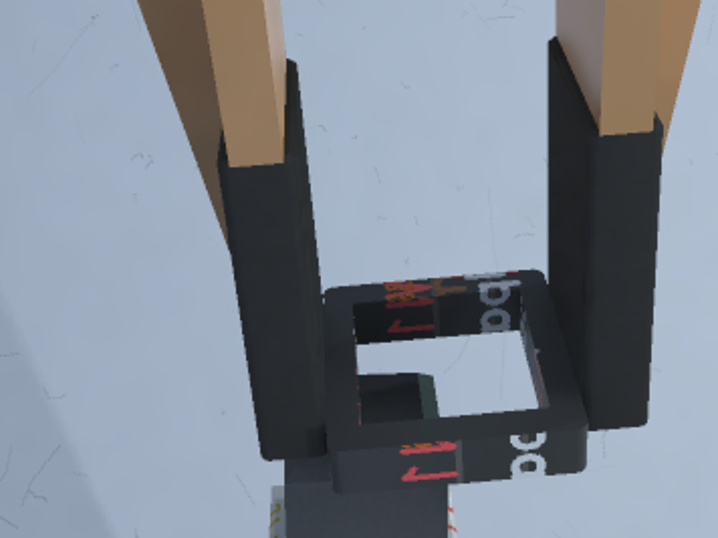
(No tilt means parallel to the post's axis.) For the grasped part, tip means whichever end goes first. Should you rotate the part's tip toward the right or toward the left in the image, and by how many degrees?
Toward the left, 4°
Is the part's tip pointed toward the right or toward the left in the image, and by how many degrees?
Toward the right, 4°
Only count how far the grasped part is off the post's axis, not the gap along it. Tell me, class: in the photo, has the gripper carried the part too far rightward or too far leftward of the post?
It has carried it too far rightward.
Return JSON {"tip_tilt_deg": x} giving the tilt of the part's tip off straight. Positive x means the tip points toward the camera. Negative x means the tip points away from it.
{"tip_tilt_deg": -6}
